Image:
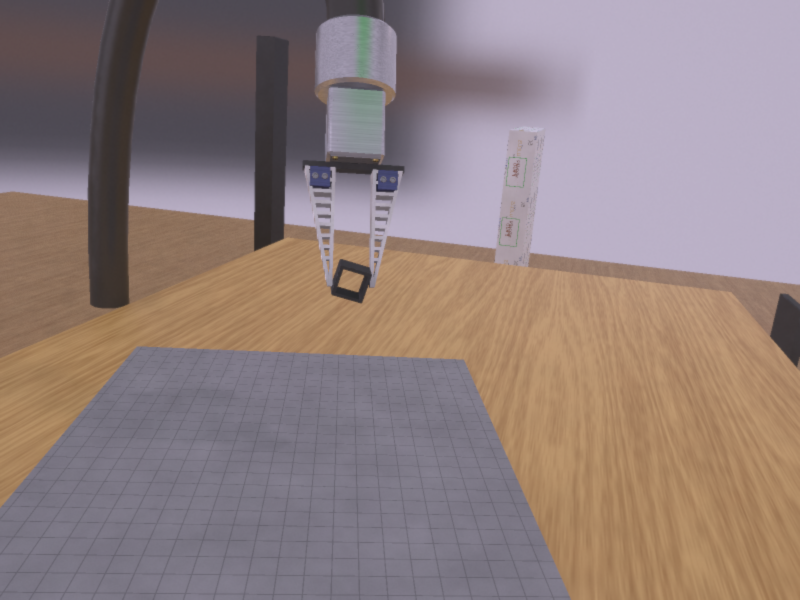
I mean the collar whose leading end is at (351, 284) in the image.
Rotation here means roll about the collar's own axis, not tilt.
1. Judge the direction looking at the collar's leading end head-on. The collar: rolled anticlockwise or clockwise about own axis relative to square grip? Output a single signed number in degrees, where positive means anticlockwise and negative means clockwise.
-15
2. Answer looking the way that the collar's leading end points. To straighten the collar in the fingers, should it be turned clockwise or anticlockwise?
Clockwise
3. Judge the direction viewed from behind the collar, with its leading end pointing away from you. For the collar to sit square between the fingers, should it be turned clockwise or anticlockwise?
Clockwise
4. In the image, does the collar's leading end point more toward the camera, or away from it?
Toward
